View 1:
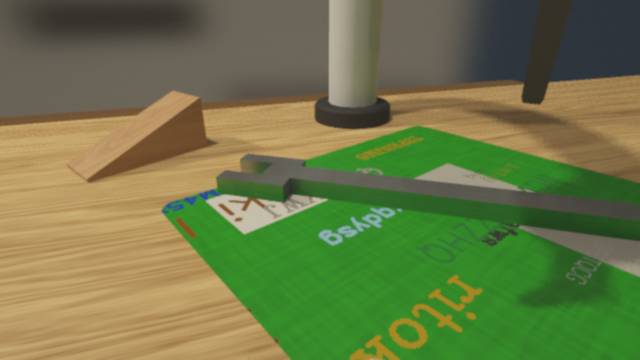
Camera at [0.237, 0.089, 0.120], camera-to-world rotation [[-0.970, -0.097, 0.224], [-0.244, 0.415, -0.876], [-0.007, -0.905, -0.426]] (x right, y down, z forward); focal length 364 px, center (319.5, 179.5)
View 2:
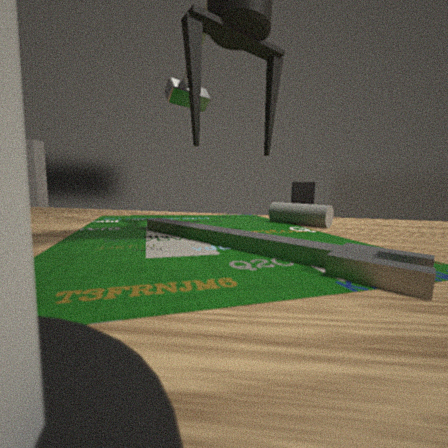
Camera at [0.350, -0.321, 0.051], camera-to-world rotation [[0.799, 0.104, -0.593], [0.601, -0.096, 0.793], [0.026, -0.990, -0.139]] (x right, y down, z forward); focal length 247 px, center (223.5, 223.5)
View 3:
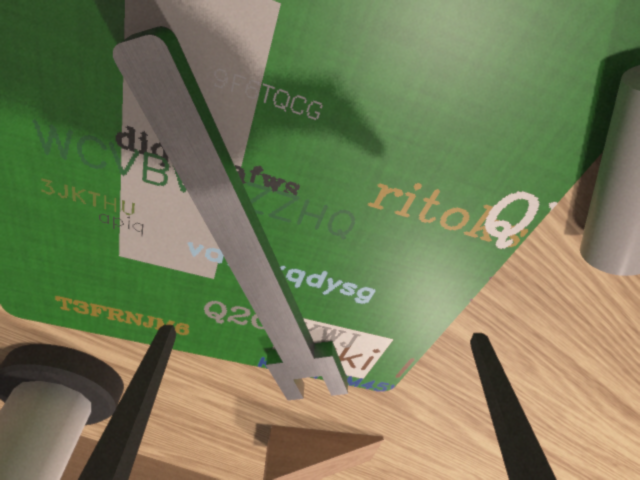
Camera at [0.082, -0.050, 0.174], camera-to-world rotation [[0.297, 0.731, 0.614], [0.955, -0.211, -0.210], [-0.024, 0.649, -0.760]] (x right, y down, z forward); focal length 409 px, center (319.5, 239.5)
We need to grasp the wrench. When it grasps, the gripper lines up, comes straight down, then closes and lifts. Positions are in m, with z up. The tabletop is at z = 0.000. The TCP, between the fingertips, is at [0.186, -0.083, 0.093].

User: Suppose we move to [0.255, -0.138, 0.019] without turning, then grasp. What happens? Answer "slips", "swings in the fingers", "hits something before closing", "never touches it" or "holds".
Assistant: never touches it

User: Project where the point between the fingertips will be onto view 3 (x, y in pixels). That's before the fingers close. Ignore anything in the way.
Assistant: [270, 313]

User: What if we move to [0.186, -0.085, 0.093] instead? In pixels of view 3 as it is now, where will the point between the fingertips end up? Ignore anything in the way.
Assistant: [317, 333]

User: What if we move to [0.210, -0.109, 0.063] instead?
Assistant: [282, 318]
